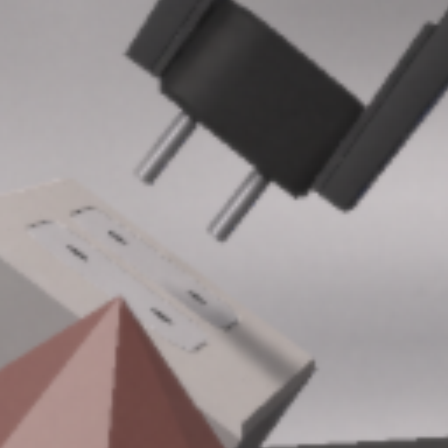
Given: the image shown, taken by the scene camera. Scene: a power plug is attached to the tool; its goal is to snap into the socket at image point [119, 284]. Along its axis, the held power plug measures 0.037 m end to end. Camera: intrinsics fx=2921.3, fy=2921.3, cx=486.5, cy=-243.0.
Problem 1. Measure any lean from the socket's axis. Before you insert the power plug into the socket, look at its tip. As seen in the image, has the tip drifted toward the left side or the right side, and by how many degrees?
The left side, 2 degrees

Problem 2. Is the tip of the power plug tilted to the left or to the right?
The tip is tilted to the left.

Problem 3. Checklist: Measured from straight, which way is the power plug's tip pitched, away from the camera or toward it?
The tip is pitched 8° toward the camera.

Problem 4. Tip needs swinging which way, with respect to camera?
Away from the camera.

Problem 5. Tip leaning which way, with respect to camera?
Toward the camera.

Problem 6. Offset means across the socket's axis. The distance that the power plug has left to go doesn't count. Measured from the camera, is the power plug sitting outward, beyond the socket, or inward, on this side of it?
Outward

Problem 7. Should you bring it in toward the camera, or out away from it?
In toward the camera

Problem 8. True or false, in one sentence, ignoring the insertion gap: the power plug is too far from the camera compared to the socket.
True, it is too far from the camera.
